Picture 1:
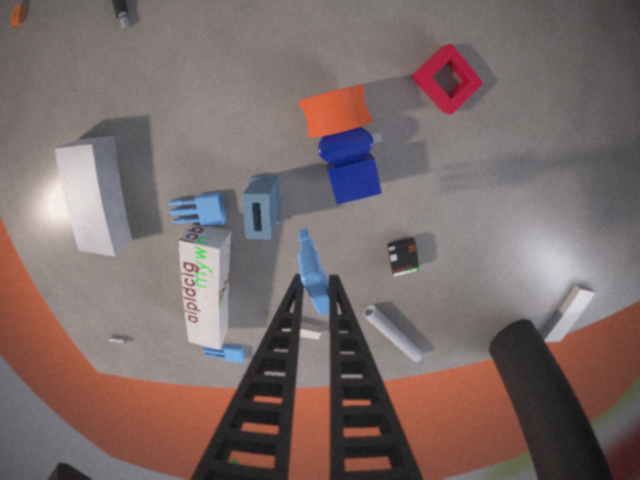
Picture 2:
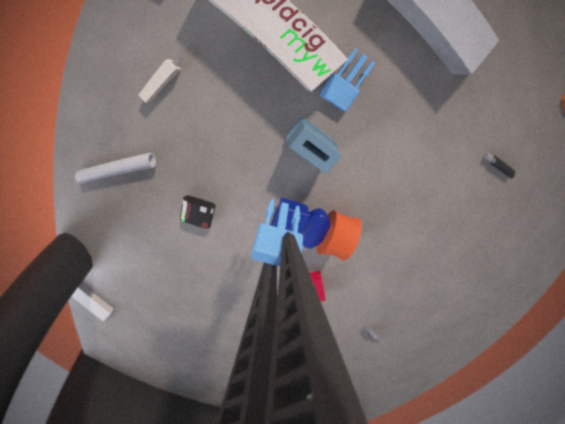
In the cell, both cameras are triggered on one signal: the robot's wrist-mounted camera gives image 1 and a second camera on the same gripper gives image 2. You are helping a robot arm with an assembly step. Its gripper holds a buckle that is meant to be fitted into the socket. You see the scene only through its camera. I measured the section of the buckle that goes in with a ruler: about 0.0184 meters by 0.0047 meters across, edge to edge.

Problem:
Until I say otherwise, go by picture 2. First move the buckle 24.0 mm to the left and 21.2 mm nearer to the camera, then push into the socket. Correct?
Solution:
No. That move goes the wrong way. Swing the buckle's rear end 6 degrees to the right and 6 degrees nearer to the camera, pivoting on its leading end. Twist it 21 degrees clockwise, as seen from its rear end. Shift the buckle 24.0 mm to the right and 21.2 mm nearer to the camera. Then push it straight in.

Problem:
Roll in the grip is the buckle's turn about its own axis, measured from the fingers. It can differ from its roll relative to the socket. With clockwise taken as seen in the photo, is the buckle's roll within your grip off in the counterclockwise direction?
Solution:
Yes

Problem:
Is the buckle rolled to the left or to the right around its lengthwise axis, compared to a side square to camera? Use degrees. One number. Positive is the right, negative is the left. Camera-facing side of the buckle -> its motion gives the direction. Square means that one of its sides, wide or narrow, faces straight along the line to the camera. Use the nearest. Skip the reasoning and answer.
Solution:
8

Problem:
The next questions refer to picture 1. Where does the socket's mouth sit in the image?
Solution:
(256, 217)

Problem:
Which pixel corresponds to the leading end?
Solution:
(308, 242)

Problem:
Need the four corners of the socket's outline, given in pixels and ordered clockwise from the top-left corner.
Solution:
(251, 202), (260, 202), (262, 231), (253, 231)

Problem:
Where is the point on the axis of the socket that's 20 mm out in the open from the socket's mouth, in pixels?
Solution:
(249, 232)

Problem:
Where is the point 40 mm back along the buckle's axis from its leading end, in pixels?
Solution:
(318, 291)

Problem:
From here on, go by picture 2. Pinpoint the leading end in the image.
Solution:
(284, 206)

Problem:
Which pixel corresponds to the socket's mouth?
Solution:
(316, 151)

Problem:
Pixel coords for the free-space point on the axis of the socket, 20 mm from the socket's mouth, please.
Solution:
(320, 161)

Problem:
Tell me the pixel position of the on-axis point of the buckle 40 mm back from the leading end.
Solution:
(276, 256)

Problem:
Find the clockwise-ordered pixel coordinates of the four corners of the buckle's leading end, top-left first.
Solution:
(271, 198), (299, 206), (297, 212), (269, 205)

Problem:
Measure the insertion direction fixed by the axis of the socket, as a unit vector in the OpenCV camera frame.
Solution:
[0.04, -0.47, 0.88]

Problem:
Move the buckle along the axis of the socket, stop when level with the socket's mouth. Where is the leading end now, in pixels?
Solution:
(284, 187)

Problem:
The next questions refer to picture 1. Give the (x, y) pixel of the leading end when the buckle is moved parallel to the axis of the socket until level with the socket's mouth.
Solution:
(310, 220)
